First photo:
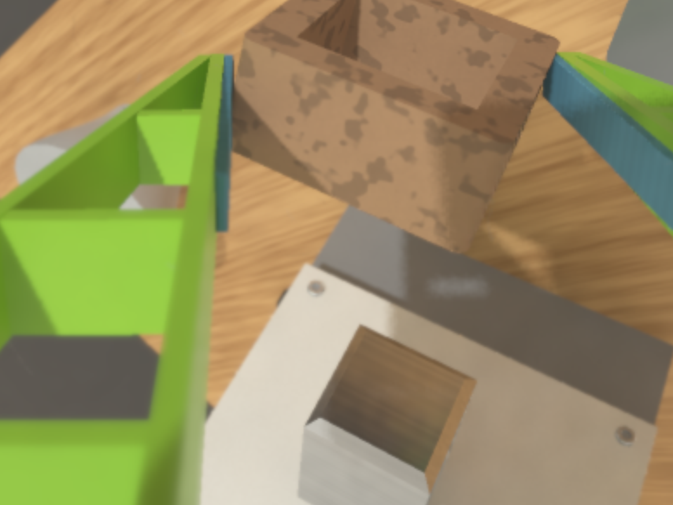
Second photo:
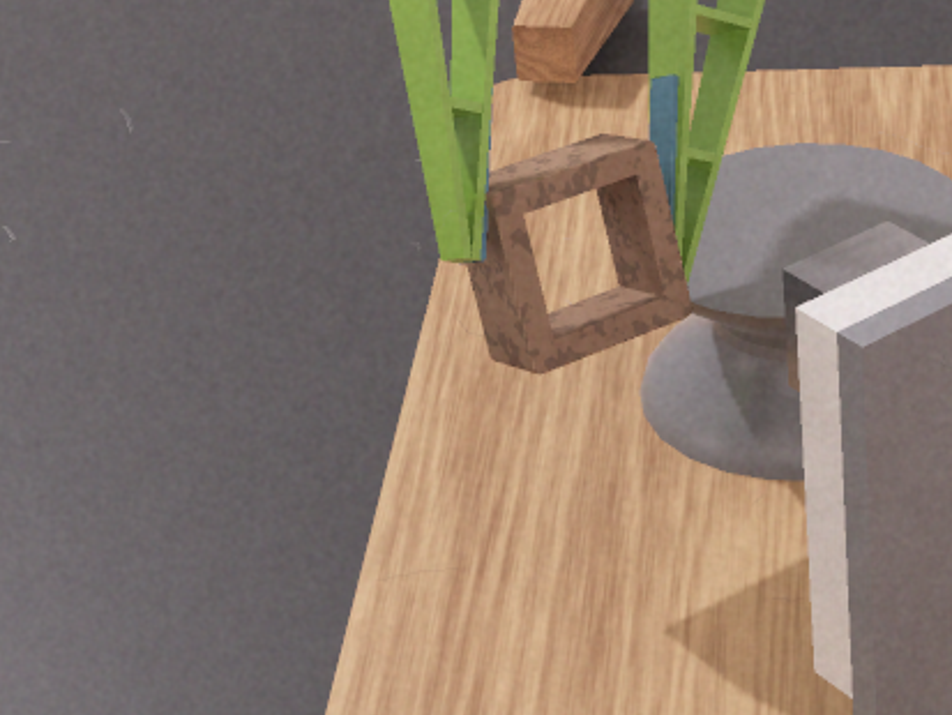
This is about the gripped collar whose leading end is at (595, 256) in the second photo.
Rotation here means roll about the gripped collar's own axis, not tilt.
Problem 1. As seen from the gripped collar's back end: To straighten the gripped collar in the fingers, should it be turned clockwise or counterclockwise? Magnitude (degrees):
27 degrees counterclockwise
